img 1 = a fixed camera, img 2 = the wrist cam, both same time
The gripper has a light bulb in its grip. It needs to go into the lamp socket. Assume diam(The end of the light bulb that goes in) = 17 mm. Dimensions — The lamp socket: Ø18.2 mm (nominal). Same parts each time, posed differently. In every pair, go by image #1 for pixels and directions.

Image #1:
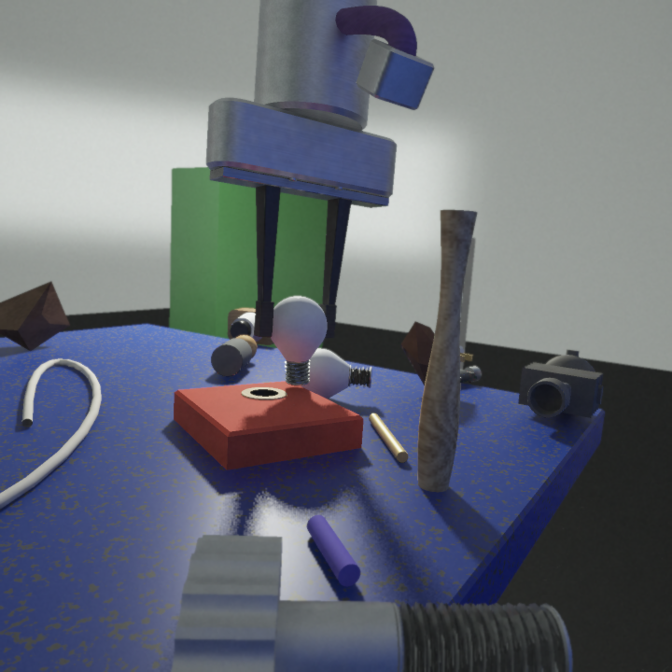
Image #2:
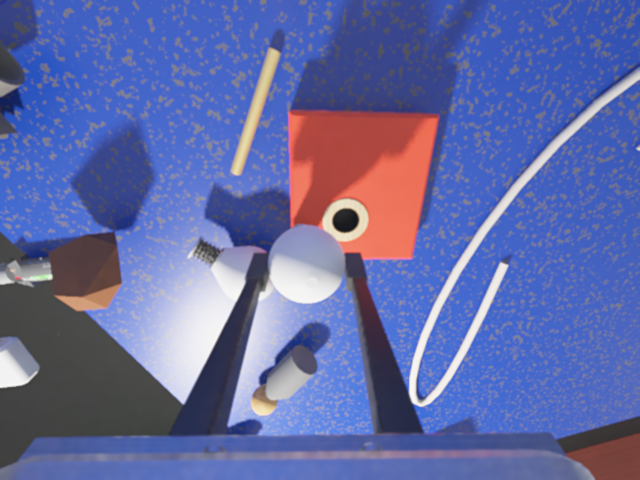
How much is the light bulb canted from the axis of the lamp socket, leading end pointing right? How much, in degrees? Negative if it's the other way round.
3
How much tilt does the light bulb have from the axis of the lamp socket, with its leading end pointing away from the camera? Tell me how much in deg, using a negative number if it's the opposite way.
7
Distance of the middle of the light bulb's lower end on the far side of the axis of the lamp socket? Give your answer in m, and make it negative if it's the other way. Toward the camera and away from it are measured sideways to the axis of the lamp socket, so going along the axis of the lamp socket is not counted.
0.021
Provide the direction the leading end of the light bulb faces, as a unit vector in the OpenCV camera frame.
[-0.03, 0.96, 0.28]
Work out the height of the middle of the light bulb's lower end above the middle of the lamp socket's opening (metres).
0.003

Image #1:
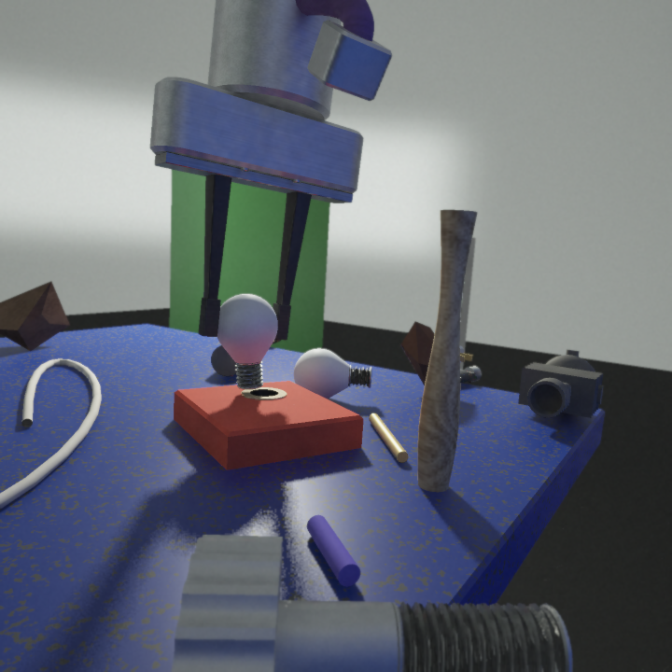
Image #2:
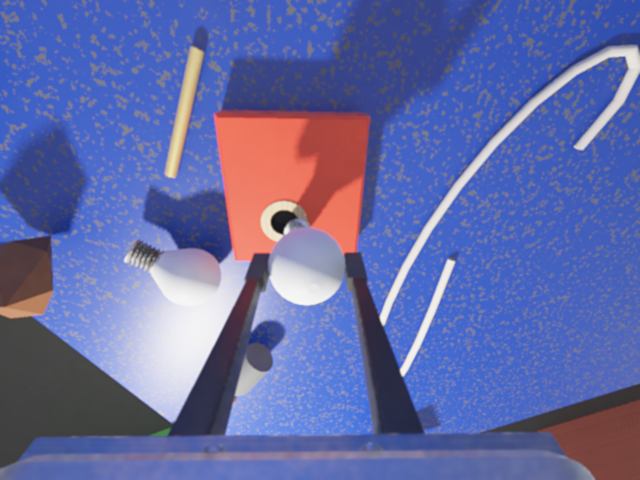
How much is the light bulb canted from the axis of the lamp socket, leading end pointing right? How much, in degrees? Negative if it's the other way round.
5
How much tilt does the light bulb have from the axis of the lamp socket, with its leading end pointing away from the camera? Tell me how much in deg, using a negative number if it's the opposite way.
2
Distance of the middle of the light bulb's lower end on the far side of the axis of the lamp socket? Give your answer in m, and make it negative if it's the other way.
0.000
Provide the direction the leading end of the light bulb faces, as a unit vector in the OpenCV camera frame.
[0.02, 0.98, 0.22]
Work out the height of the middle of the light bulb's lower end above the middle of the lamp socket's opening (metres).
0.004
